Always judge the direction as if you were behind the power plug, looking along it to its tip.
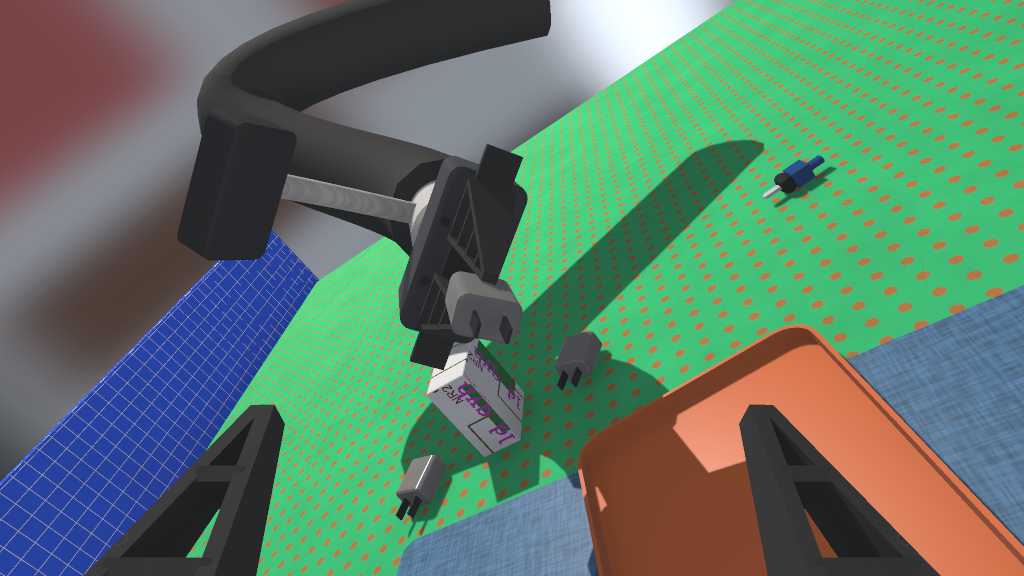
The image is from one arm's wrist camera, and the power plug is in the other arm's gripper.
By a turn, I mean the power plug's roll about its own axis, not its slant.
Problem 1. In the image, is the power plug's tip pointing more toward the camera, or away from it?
toward

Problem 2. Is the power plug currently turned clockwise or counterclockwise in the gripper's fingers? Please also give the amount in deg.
6° clockwise
